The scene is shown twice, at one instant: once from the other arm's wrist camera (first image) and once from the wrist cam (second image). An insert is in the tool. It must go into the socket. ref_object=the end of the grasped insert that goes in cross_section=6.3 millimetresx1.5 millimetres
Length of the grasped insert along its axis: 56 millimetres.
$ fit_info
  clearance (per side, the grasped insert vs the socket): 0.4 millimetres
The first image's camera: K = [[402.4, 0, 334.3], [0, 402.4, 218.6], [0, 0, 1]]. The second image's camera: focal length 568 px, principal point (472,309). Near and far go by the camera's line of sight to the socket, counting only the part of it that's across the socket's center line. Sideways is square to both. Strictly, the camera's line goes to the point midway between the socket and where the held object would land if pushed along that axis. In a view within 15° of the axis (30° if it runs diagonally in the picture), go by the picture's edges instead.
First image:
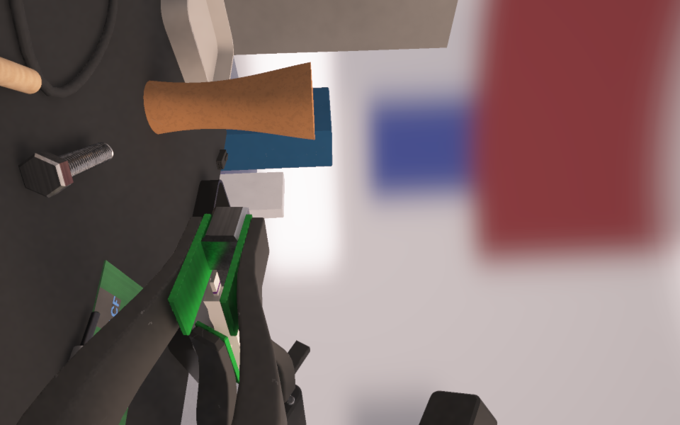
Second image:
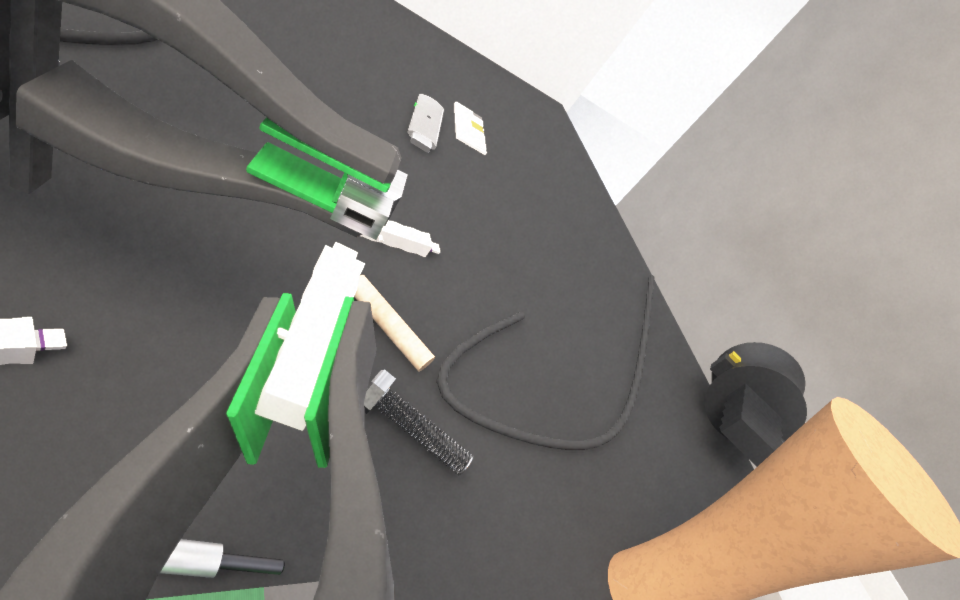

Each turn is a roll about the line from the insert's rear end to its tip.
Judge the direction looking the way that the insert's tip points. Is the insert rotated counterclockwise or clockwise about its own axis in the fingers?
clockwise
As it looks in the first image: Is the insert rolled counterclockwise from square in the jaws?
yes
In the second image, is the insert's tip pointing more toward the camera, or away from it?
away
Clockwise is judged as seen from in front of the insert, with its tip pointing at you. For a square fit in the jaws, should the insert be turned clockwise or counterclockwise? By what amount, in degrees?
29 deg clockwise
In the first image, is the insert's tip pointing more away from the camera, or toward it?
toward
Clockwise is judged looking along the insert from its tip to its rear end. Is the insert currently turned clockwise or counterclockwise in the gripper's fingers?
counterclockwise
